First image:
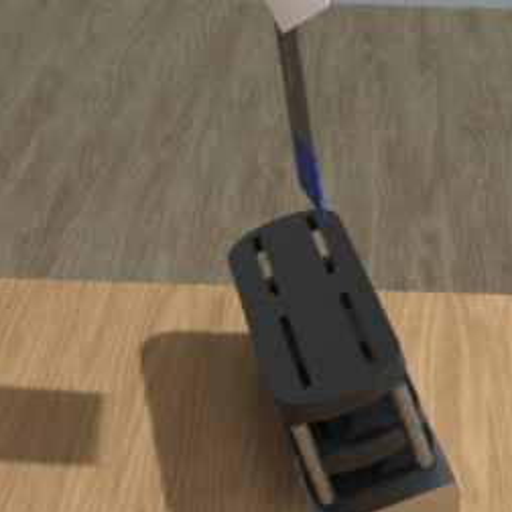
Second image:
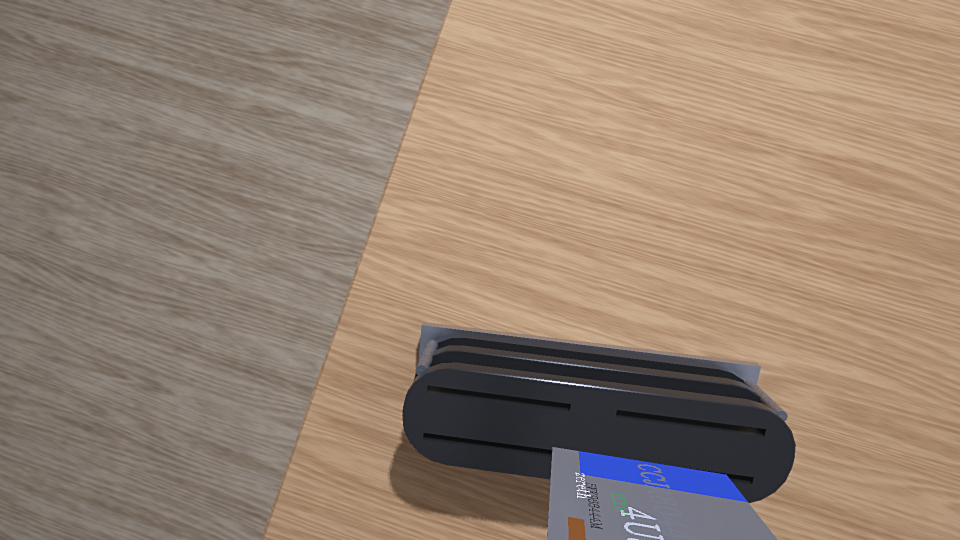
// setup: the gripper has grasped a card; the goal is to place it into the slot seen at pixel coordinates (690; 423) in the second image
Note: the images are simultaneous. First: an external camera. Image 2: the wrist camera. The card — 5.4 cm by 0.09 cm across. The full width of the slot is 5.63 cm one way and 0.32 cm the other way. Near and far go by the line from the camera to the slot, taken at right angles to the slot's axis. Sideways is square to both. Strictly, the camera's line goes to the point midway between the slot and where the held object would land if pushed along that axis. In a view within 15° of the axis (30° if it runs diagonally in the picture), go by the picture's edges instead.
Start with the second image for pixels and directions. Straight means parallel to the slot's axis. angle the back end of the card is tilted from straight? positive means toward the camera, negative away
+14°

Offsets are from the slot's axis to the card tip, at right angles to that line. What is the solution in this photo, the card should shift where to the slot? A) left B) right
B

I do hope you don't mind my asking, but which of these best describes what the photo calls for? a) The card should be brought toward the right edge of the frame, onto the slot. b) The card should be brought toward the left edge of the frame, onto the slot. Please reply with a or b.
a

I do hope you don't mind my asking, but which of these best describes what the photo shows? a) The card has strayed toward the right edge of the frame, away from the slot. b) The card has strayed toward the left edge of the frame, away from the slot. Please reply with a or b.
b

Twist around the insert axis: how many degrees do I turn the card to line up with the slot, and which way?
2°, clockwise

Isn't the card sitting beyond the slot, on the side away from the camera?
No

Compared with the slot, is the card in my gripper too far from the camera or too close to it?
It's too close to the camera.

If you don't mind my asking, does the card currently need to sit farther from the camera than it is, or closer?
farther
